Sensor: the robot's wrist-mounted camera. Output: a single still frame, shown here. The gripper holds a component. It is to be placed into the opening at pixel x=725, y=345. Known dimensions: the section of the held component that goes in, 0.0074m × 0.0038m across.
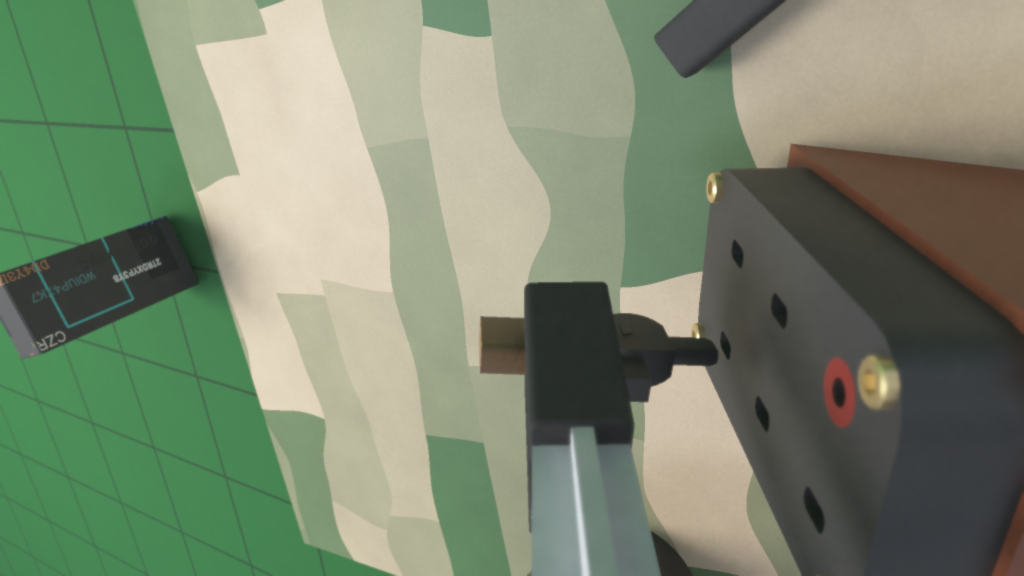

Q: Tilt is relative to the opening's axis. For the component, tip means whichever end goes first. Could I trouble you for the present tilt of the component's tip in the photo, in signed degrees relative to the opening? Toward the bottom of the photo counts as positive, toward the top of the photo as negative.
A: +2.8°
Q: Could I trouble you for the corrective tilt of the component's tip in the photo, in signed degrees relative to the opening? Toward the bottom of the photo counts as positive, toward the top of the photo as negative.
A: -2.8°
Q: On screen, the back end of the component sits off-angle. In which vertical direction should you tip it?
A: Down
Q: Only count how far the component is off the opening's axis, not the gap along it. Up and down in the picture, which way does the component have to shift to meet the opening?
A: Up
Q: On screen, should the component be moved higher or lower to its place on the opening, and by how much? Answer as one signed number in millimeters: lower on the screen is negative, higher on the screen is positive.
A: +1 mm
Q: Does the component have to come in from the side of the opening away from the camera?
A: No
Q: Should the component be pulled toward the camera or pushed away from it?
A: pushed
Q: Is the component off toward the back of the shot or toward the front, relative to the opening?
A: Toward the front
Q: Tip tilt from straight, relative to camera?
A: 4.7° away from the camera.
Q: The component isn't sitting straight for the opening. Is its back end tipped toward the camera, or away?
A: Toward
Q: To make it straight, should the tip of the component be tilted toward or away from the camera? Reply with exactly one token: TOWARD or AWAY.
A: TOWARD
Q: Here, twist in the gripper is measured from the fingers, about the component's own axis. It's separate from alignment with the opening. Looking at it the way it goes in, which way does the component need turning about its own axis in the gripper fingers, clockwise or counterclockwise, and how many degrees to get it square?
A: 11.9° clockwise
